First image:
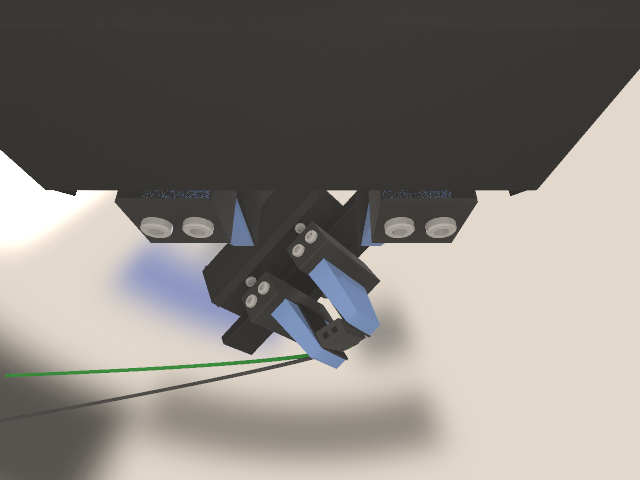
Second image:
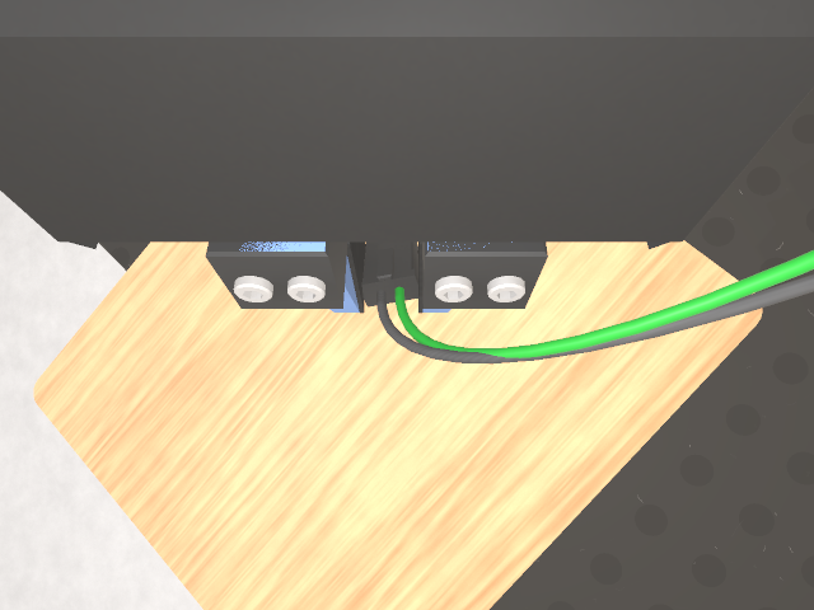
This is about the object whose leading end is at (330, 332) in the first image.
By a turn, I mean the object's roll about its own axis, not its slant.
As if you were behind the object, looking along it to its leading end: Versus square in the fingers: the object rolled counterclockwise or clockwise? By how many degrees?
Counterclockwise, 14°

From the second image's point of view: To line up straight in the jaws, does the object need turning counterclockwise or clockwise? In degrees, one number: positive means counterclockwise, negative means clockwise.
-14

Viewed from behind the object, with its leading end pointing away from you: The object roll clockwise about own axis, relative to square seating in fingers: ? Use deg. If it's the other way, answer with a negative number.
-14
